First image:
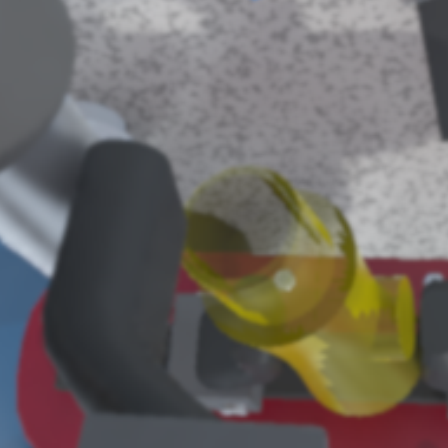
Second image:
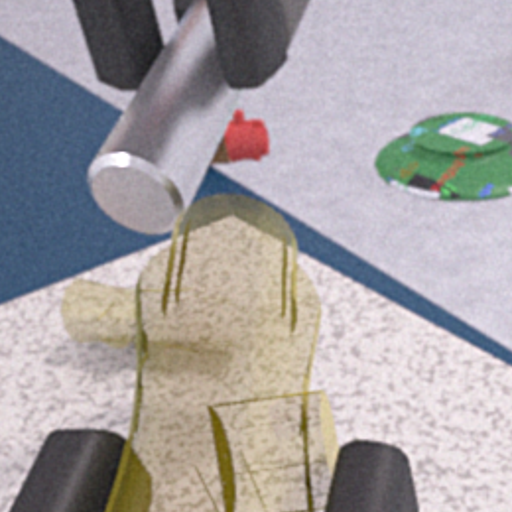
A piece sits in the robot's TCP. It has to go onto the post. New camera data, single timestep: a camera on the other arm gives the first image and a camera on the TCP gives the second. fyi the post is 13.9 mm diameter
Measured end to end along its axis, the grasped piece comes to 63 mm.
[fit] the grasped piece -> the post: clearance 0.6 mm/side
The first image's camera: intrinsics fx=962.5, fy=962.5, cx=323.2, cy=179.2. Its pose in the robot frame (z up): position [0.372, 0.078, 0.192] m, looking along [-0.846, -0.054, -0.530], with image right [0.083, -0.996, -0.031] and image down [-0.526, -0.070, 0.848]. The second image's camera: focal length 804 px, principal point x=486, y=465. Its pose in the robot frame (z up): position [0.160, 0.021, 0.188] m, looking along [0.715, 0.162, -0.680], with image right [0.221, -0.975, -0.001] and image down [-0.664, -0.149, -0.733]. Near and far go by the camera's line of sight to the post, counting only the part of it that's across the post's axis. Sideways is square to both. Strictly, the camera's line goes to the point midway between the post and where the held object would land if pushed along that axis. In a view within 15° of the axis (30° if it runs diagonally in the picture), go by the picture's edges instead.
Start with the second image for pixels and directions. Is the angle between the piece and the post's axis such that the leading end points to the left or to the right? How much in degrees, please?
left, 8 deg

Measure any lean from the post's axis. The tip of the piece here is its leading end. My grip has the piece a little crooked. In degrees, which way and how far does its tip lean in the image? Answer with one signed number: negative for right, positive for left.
8°

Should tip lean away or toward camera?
toward

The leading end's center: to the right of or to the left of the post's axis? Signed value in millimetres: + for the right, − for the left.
15.1

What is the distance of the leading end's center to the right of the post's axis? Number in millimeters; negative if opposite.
15.1

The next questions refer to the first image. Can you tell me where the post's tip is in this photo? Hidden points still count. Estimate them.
x=120, y=262

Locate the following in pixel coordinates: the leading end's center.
x=237, y=225

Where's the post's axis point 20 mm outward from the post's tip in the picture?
x=155, y=299

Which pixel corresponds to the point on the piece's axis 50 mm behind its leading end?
x=341, y=330

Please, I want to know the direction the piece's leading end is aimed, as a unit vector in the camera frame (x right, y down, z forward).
[-0.29, -0.41, -0.86]

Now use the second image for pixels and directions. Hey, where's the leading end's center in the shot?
x=235, y=246

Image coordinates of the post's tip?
x=134, y=200

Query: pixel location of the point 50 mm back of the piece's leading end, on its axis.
x=215, y=507

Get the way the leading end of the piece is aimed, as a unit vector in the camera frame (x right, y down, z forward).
[-0.16, -0.75, 0.64]

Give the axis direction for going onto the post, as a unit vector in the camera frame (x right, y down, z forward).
[0.08, -0.81, 0.58]

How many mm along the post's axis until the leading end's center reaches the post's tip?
2.6 mm

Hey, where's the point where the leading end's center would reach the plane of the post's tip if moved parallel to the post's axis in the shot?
x=240, y=235

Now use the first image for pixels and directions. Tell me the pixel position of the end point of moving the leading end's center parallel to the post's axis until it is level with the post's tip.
x=234, y=219

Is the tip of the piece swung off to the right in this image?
No.

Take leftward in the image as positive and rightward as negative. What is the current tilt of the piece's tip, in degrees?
14°
